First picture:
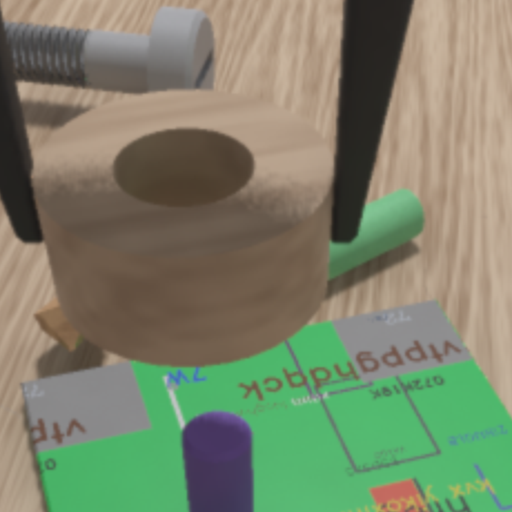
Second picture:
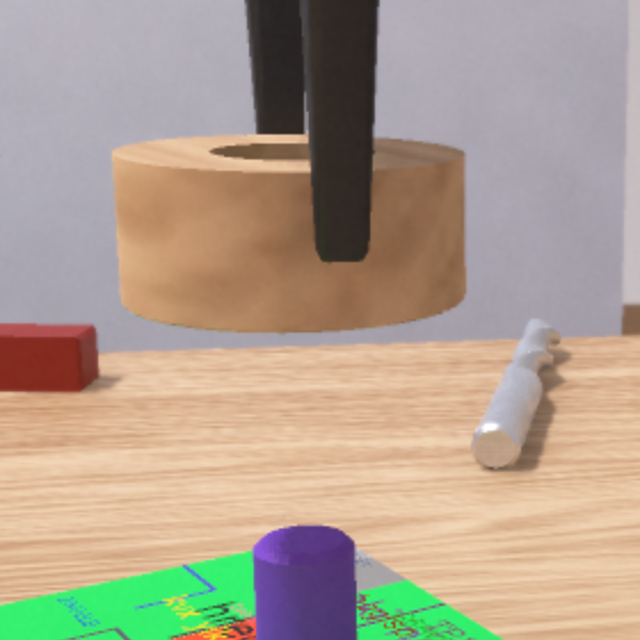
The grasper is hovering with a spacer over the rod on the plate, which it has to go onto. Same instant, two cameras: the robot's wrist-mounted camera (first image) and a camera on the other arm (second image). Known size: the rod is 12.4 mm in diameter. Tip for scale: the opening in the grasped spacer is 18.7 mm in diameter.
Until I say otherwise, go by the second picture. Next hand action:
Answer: It's lined up and straight, so slide it straight on.
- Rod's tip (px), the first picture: (216, 431)
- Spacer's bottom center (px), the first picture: (192, 277)
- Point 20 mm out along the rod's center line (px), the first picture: (210, 339)
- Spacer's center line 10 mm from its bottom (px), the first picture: (187, 215)
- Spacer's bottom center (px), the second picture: (298, 296)
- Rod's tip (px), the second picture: (304, 539)
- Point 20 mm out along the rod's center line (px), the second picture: (299, 384)
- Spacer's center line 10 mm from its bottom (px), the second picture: (295, 213)
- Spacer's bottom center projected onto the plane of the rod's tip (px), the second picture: (305, 544)
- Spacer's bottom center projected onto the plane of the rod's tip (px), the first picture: (204, 431)
